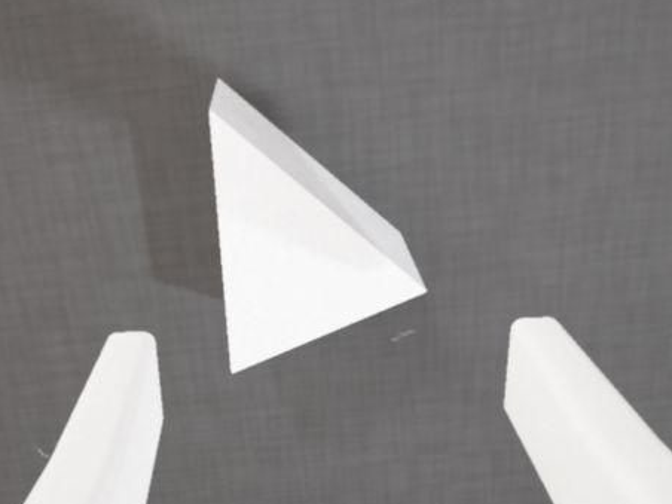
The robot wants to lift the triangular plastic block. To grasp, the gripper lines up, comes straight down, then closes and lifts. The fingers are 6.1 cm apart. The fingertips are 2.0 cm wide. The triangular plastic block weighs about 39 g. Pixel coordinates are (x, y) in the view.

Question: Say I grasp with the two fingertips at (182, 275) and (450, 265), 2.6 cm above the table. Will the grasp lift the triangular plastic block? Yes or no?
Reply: Yes
